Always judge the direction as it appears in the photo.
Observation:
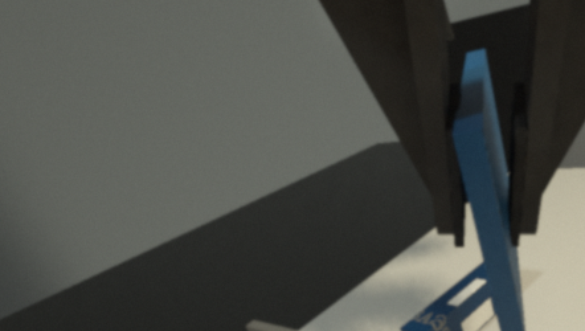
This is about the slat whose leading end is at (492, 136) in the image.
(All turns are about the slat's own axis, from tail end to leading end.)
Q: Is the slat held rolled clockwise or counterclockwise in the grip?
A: counterclockwise
